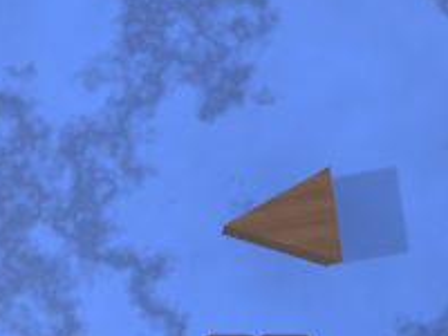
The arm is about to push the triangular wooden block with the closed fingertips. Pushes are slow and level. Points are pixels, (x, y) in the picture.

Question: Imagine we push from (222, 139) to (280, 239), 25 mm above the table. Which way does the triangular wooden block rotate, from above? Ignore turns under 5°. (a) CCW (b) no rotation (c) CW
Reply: a
